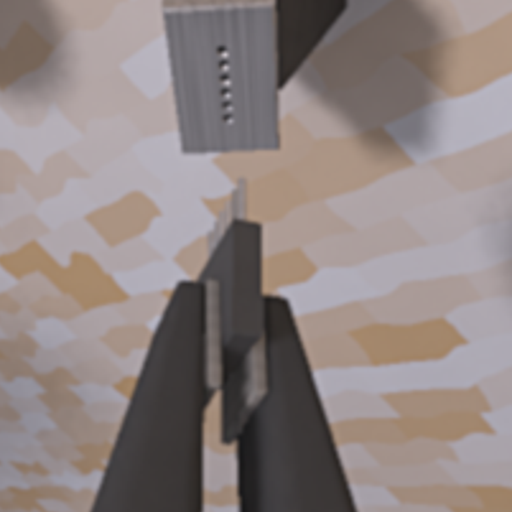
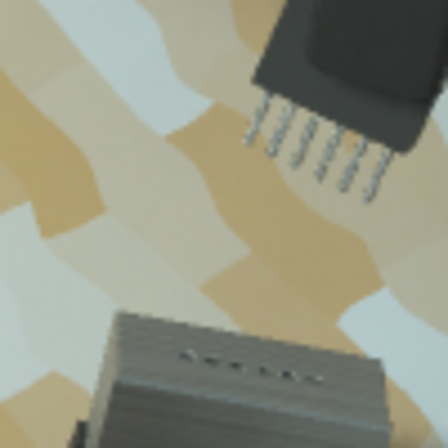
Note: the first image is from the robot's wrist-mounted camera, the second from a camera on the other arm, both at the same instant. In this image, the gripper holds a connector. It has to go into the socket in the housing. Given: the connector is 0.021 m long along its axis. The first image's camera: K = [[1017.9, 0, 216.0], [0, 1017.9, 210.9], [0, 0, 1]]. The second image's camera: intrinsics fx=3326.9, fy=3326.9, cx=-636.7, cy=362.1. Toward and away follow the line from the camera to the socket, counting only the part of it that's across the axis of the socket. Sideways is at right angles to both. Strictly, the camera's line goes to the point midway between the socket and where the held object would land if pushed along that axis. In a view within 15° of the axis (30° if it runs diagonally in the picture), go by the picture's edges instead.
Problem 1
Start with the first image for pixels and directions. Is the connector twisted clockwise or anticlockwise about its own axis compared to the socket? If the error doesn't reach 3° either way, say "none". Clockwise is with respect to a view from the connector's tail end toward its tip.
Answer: clockwise
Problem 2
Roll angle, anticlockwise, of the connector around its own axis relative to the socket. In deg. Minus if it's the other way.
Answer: -21
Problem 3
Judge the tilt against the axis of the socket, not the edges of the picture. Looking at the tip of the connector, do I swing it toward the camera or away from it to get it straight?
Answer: Away
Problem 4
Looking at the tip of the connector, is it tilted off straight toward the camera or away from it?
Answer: Toward
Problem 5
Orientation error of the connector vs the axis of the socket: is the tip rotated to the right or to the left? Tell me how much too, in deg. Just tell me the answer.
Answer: right, 1°
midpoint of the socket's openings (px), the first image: [225, 85]
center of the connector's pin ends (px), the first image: [226, 207]
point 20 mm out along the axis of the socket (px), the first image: [227, 193]
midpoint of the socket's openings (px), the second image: [251, 367]
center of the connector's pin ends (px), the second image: [305, 172]
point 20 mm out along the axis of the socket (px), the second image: [299, 192]
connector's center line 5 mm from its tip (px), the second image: [325, 129]
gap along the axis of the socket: 22.3 mm
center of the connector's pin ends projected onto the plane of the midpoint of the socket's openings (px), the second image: [252, 368]
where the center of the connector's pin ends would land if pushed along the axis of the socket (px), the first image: [224, 86]
